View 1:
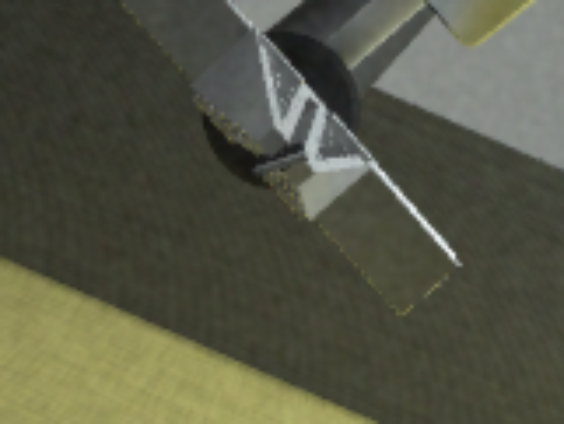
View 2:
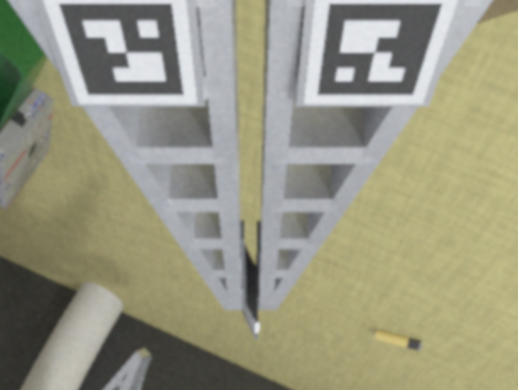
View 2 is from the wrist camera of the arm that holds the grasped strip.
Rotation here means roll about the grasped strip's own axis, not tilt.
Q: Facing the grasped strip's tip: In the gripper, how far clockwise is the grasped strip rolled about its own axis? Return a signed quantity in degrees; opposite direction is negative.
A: 23.5
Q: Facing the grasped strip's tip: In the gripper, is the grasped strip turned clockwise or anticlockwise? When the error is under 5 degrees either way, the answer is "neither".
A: Clockwise
